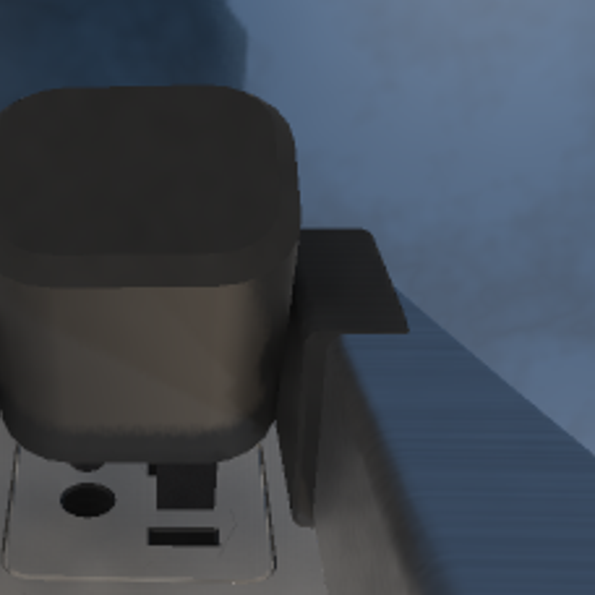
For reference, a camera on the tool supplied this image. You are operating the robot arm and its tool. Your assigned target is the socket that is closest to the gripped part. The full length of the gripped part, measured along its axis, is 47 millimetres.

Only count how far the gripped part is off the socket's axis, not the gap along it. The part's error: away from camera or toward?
Toward the camera.
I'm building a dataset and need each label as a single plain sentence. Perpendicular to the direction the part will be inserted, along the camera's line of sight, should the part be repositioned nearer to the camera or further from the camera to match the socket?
It should be repositioned further from the camera.
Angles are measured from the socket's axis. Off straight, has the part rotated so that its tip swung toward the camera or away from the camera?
Away from the camera
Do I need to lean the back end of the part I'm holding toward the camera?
No.
